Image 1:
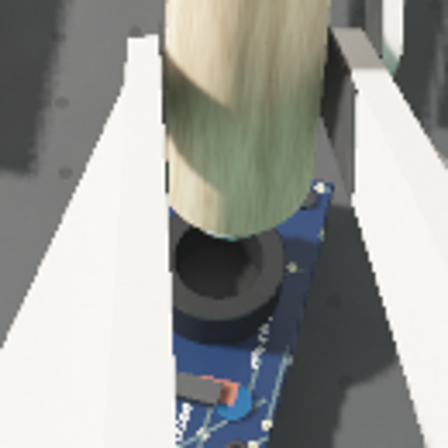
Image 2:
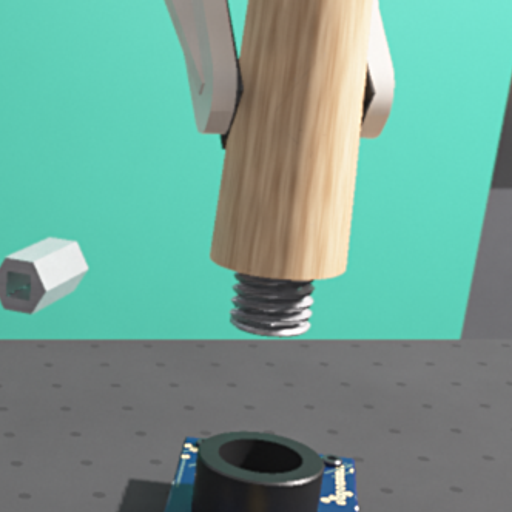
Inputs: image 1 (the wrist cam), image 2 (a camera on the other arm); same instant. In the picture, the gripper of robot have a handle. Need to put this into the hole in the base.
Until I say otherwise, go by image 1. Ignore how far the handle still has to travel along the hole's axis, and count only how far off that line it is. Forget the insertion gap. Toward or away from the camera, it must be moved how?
Away from the camera

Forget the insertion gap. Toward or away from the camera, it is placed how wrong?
Too much toward the camera

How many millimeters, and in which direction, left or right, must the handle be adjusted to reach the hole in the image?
1.5 mm, left

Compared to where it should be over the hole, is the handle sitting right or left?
right
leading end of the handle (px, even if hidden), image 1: [232, 200]
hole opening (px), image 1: [218, 257]
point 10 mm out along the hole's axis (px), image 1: [220, 235]
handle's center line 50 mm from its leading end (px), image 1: [246, 39]
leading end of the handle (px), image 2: [268, 325]
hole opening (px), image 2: [260, 455]
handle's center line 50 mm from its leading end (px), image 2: [301, 64]
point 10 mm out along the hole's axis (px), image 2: [266, 411]
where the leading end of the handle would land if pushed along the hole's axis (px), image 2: [252, 452]
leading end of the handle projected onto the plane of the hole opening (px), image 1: [225, 265]
